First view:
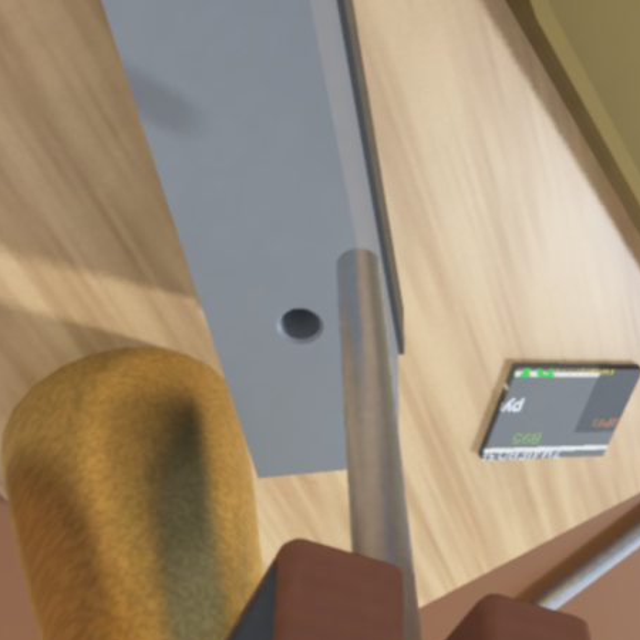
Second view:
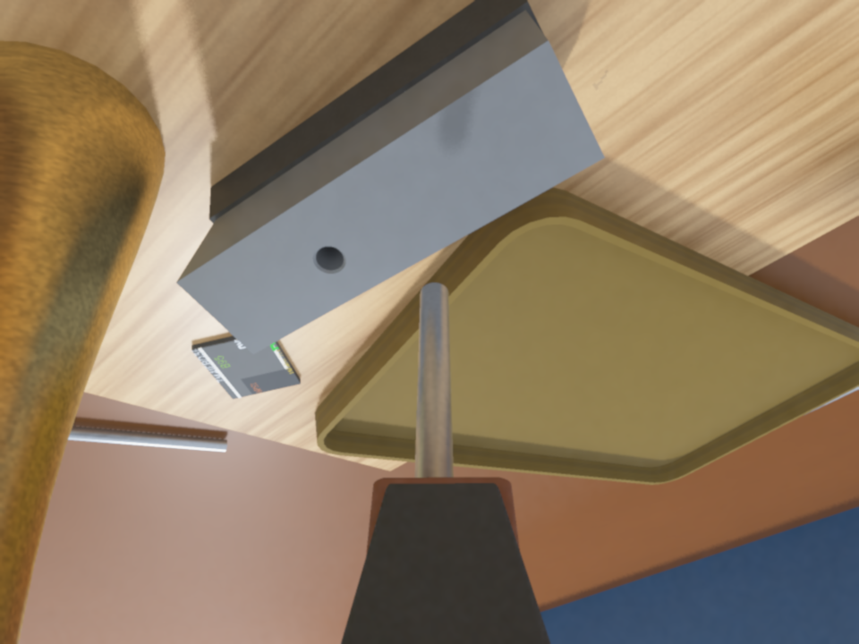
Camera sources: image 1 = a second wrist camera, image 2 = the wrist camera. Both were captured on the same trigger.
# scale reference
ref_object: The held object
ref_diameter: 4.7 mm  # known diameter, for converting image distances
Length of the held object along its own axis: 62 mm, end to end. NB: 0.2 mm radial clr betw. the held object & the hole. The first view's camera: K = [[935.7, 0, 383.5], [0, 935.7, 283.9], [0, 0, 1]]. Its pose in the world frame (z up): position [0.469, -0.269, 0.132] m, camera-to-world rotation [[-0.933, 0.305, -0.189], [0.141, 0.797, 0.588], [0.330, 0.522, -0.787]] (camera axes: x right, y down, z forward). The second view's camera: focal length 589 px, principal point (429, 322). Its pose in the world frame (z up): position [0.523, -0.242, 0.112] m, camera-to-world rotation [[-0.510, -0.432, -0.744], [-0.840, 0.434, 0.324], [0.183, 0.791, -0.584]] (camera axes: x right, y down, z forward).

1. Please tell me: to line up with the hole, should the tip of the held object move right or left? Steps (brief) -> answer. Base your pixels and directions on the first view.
Tip at (358, 265), hole at (300, 326)
Gap along the axis ≈ 10.9 mm
Pushed straight in, it lands at (360, 211)
Its miss has a component of 50.1 px right
Scale that way ≈ 8.33 px/mm
Offset = 50.1 / 8.33 = 6.0 mm
Answer: Left
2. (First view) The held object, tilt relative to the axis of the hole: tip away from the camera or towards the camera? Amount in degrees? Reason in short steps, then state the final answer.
Tip at (358, 265)
30 mm back along its center line: (376, 493)
If it were straight, that would be at (348, 483)
The difference has a component of 9.0 px away from the camera
At about 8.44 px/mm, that's 9.0 / 8.44 = 1.1 mm
Its rear end leans asin(1.1 / 30) = 2° that way, so its tip points towards the camera
Answer: 2° towards
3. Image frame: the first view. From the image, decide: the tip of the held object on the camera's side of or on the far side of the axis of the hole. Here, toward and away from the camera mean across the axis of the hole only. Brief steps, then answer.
The first view: tip at (358, 265), hole at (300, 326)
The second view: tip at (434, 293), hole at (329, 259)
Let g be the gap along the axis, d the offset away from the first view's camera, and s the offset to the right in the first view
s ≈ 6.0 mm
In the first view it looks -7.0 mm out along the axis: 0.63 g + 0.77 d - 0.03 s = -7.0
In the second view it looks 17.8 mm across the axis (right is positive): -0.8 d + 0.6 s = 17.8
Solving: g = 10.9 mm, d = -17.8 mm
Answer: Camera's side
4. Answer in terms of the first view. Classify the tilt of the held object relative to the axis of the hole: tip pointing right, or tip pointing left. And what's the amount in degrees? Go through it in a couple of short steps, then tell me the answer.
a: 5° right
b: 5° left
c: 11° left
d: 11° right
Tip at (358, 265)
30 mm back along its center line: (376, 493)
If it were straight, that would be at (348, 483)
The difference has a component of 29.8 px right
At about 12.44 px/mm, that's 29.8 / 12.44 = 2.4 mm
Its rear end leans asin(2.4 / 30) = 5° that way, so its tip points left
Answer: b
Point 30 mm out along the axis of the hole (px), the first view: (277, 515)
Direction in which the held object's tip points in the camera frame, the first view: [-0.07, -0.63, 0.78]
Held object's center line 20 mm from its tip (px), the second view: (434, 384)
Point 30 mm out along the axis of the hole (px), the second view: (300, 371)
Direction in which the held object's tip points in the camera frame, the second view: [0.01, -0.67, 0.75]
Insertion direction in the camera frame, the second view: [0.00, -0.60, 0.80]
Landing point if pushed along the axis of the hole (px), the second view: (434, 259)
